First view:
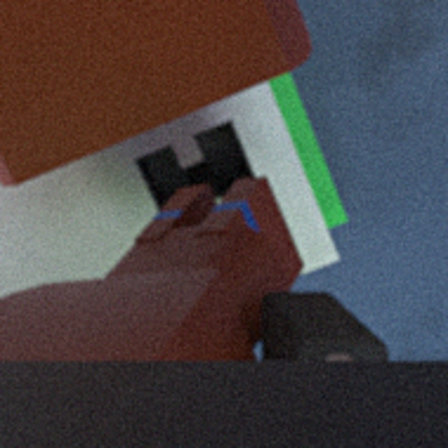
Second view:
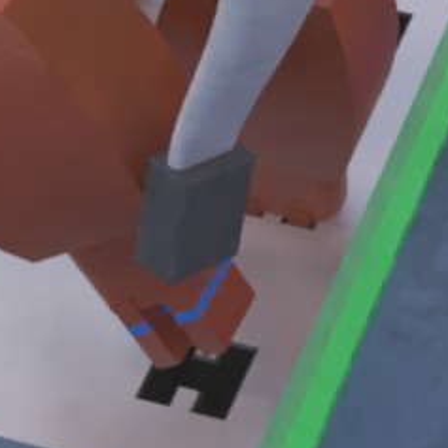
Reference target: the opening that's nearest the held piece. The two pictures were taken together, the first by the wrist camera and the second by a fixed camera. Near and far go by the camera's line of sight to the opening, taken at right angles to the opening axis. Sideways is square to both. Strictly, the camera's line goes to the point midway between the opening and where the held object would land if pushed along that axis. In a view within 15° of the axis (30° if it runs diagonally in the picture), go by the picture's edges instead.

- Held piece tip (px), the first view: (242, 224)
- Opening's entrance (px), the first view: (201, 183)
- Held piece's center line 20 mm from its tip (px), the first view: (184, 300)
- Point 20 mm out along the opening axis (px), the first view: (223, 243)
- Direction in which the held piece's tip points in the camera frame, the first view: [0.54, -0.38, 0.75]
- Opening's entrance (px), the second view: (197, 372)
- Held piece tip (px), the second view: (208, 332)
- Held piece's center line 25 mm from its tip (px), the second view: (129, 226)
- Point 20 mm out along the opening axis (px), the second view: (188, 302)
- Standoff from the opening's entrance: 15 mm
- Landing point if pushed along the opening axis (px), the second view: (213, 383)
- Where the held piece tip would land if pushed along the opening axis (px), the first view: (225, 181)
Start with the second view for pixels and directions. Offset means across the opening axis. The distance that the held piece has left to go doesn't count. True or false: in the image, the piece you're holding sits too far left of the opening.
False
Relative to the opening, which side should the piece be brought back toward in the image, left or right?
Left
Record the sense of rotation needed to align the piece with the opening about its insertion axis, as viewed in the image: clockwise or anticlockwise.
clockwise
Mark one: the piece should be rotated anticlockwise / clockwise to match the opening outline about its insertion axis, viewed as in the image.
clockwise
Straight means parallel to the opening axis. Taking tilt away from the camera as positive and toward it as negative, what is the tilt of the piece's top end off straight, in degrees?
+23°
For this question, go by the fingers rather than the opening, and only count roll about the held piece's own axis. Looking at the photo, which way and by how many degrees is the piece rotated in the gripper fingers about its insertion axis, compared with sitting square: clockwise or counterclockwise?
counterclockwise, 29°
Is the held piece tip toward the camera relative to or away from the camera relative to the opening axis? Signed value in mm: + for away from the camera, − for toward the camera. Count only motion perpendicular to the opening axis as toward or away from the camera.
-3
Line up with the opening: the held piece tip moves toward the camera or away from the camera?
Away
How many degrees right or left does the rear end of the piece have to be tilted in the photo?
27° right.
